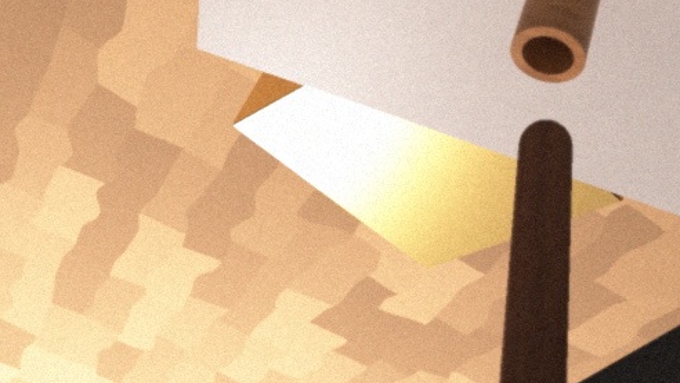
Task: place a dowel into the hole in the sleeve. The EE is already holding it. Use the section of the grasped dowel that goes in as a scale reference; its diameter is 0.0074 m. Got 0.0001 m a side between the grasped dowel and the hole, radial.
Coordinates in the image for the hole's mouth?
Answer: [547, 55]

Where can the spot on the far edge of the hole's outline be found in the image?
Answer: [543, 73]

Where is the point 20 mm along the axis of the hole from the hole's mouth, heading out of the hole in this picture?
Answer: [517, 164]

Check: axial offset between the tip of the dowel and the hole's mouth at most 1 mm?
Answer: No

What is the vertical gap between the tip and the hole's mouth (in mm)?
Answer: 9.3

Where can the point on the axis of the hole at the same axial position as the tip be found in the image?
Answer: [534, 103]

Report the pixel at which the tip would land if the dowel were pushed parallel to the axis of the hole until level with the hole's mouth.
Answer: [558, 78]

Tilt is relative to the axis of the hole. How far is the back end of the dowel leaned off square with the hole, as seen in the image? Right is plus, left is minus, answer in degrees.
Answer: 8.6°

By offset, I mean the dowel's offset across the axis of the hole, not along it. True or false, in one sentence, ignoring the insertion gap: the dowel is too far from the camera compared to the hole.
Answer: True, it is too far from the camera.
